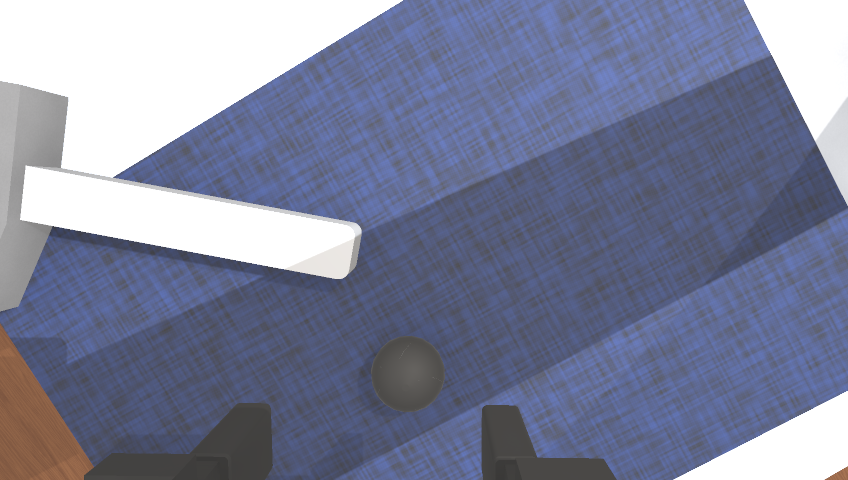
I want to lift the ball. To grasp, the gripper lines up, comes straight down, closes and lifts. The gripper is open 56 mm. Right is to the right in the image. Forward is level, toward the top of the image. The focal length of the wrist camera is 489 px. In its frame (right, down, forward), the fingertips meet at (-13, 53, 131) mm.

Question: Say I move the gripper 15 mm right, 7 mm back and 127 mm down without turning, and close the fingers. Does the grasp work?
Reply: No.

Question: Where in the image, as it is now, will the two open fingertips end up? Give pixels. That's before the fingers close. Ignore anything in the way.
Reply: (380, 330) and (486, 330)
